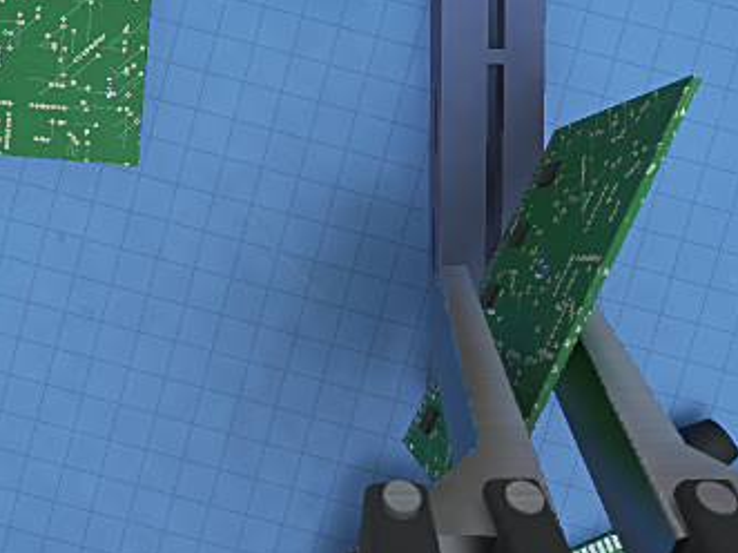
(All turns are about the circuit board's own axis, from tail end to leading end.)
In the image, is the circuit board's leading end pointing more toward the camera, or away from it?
away

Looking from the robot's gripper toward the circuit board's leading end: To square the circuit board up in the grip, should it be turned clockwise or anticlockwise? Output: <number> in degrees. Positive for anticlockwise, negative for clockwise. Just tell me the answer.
27

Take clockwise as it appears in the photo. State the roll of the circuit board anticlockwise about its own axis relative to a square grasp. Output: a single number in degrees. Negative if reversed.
-27
